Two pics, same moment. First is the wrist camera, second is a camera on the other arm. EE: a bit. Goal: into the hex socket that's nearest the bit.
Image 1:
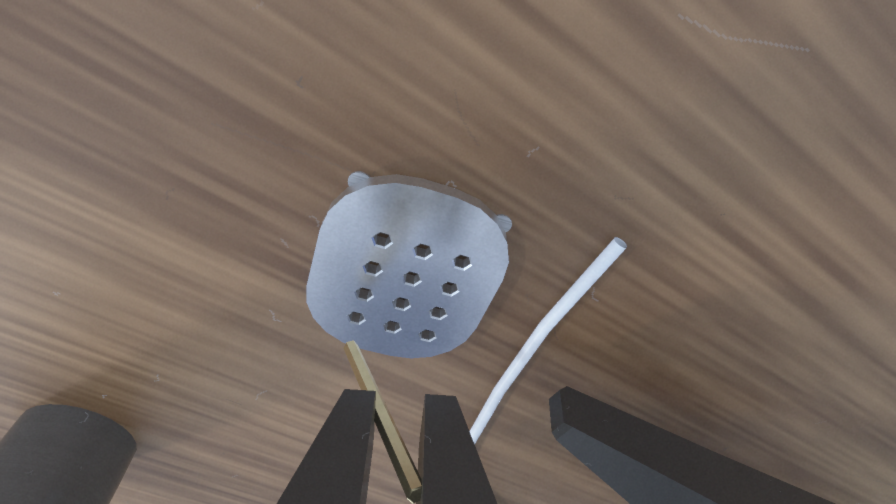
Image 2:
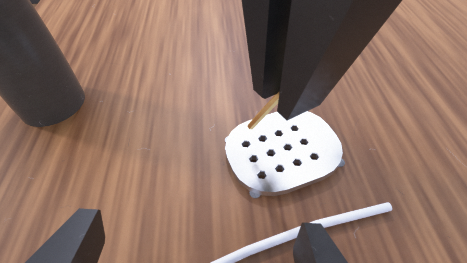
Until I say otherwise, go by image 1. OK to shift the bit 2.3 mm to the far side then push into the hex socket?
No. Tilt the bit's tail end 19 degrees left and 23 degrees to the far side, pivoting on its tip. Twist it 18 degrees clockwise, as seen from its tail end. Then make that move, and guide it straight in.

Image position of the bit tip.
(350, 346)

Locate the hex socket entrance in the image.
(356, 318)

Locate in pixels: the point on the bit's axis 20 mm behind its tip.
(372, 395)

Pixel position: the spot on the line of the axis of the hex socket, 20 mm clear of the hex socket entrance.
(341, 384)

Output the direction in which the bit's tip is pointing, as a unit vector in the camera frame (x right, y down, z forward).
[-0.39, -0.33, 0.86]

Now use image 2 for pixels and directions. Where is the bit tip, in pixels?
(250, 127)

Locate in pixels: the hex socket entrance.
(245, 143)

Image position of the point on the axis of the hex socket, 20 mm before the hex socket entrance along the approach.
(244, 114)

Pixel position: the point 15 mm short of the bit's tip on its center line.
(266, 109)

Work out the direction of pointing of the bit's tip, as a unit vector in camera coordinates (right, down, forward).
[-0.43, 0.49, 0.76]

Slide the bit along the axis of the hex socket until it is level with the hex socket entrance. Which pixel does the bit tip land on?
(250, 142)

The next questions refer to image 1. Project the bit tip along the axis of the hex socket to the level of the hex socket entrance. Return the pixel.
(357, 312)
